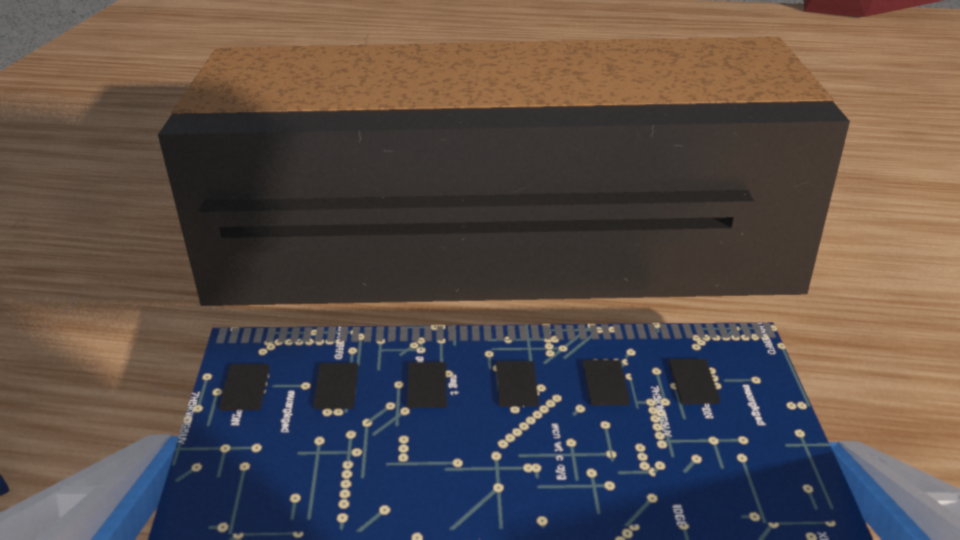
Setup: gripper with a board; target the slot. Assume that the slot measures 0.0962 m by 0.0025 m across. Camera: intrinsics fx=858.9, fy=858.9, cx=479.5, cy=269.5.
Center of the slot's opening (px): [476, 227]
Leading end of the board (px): [496, 327]
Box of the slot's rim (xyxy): [227, 217, 724, 237]
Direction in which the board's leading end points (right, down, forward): [-0.04, -0.62, 0.78]

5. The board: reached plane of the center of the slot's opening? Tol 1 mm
No
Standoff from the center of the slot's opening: 22.3 mm
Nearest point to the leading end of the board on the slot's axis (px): [476, 298]
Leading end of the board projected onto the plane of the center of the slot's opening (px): [493, 255]

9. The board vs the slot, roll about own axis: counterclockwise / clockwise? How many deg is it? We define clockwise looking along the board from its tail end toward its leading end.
Clockwise, 2°

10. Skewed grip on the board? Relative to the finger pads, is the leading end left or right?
Left

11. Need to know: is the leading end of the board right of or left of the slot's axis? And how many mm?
Right, 3.2 mm

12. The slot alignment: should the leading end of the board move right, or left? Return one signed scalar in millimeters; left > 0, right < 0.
+3.2

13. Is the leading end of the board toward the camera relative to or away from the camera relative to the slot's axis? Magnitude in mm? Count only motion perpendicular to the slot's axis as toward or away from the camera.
Away, 6.3 mm

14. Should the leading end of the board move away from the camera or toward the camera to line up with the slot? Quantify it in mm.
Toward, 6.3 mm

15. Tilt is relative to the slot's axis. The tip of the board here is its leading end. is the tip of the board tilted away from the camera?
no

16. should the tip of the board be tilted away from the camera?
yes

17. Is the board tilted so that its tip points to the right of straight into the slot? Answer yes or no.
no

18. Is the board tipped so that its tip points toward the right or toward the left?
Its tip points toward the left.
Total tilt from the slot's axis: 4°
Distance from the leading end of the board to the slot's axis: 7.1 mm
